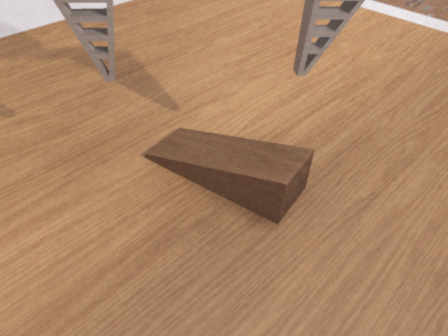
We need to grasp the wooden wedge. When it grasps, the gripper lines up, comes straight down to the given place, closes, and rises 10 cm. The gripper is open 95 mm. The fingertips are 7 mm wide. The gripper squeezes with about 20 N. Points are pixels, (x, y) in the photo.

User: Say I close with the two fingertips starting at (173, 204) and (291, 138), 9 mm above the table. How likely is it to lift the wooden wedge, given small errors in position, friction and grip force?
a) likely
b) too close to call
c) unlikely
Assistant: a
